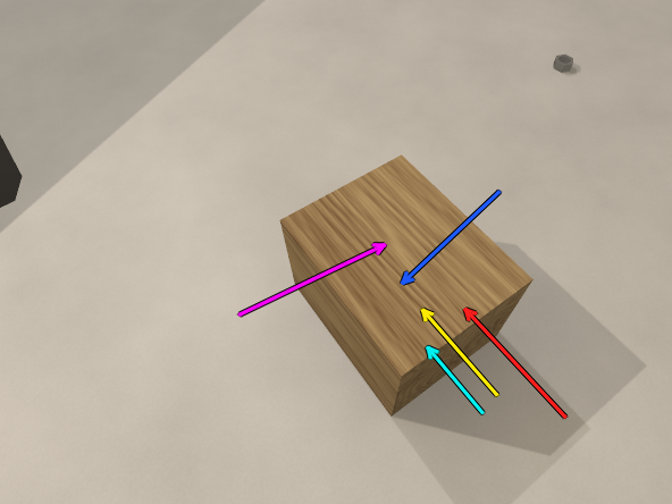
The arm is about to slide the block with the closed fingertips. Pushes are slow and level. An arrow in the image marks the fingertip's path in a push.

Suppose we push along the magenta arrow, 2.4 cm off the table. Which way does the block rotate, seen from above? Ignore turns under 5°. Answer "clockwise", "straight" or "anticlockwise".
clockwise
